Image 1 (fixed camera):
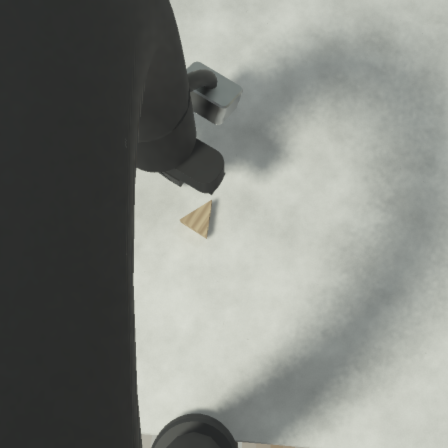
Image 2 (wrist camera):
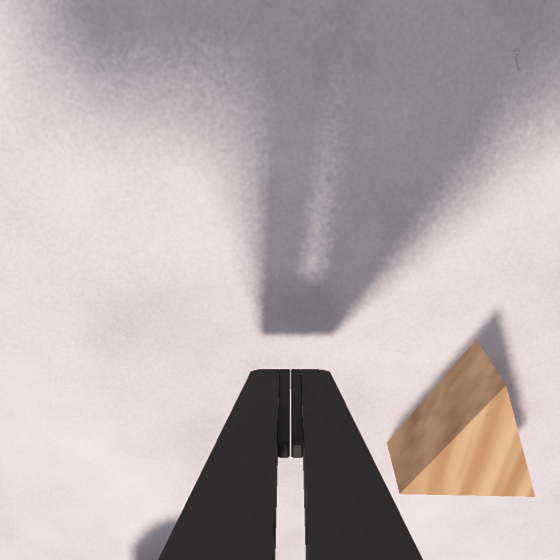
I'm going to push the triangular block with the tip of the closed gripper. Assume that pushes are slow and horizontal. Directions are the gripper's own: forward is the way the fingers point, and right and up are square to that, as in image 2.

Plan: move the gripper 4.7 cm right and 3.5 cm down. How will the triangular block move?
It slides, and turns counterclockwise by about 55° (seen from above).
